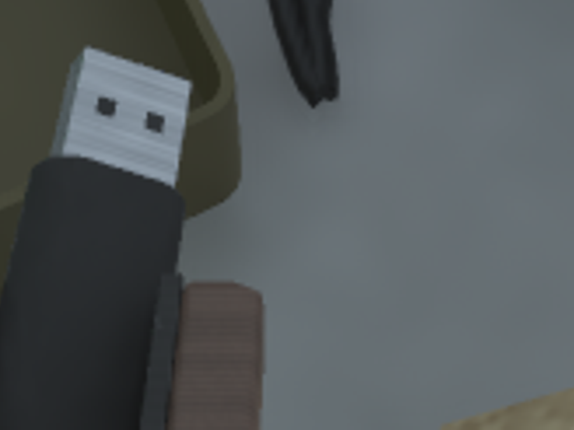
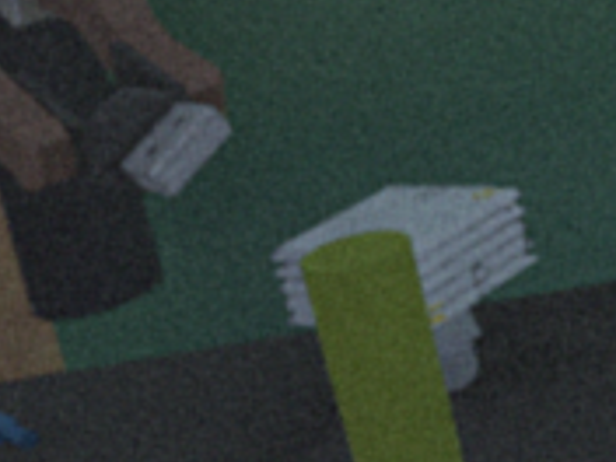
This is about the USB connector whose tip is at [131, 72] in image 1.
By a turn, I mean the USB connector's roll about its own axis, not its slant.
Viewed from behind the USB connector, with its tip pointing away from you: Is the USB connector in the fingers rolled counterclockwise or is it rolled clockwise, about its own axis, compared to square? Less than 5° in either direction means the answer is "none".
clockwise

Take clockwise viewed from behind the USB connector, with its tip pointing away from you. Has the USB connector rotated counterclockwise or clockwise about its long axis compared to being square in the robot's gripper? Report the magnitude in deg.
clockwise, 29°

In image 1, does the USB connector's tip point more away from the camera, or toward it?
away

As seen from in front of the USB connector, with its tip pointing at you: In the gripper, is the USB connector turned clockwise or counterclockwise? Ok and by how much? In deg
counterclockwise, 29°
